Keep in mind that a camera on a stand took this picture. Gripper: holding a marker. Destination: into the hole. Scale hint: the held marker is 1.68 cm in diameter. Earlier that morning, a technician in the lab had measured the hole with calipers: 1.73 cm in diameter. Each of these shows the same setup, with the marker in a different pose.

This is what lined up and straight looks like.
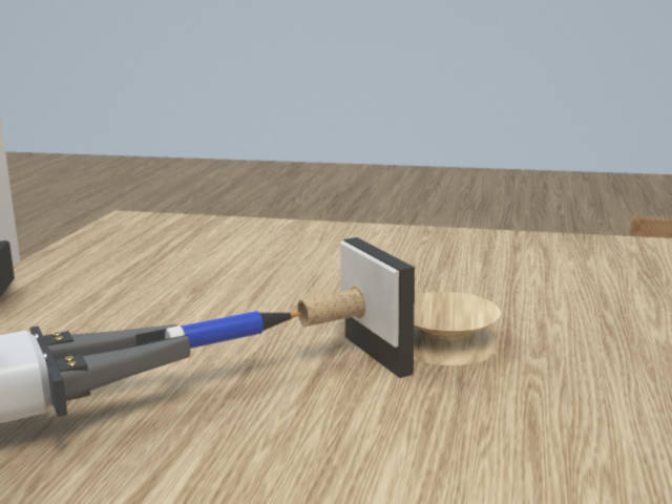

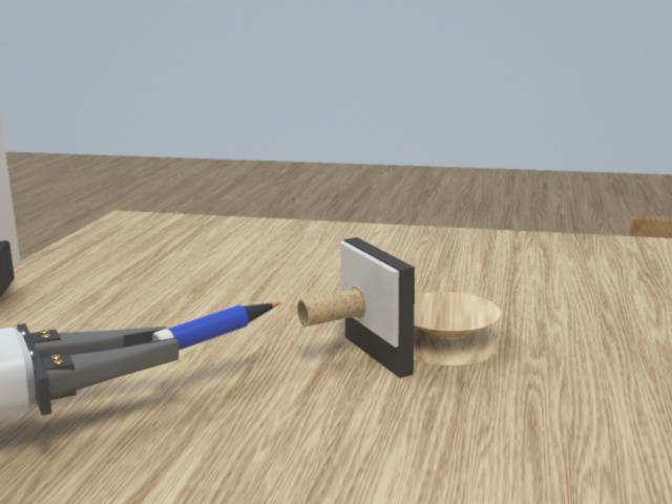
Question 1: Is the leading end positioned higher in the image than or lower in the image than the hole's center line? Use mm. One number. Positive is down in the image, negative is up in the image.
-11
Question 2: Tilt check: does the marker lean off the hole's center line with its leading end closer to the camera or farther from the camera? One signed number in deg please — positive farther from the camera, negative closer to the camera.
7
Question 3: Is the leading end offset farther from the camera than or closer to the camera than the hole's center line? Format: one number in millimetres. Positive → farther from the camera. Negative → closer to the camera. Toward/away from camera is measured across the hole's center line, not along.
9
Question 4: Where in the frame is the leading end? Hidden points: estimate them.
x=280, y=302
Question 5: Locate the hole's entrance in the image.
x=302, y=313
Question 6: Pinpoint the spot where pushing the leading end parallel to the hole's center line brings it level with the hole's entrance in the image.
x=295, y=299

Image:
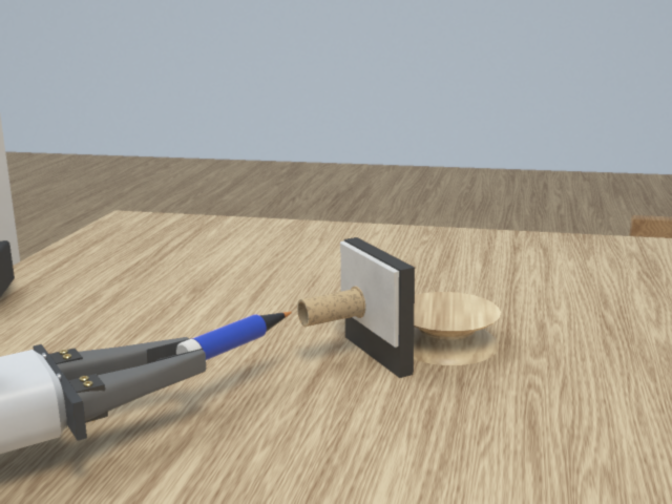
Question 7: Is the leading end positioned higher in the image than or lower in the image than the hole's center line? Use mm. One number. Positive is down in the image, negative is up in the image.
-2
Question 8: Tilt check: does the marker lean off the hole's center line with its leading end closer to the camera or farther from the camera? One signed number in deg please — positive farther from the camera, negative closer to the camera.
19
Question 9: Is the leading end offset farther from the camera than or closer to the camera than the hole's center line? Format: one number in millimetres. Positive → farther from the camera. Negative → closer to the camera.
4
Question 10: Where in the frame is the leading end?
x=290, y=312
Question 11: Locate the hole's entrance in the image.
x=302, y=313
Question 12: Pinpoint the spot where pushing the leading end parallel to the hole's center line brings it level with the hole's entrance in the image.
x=300, y=310
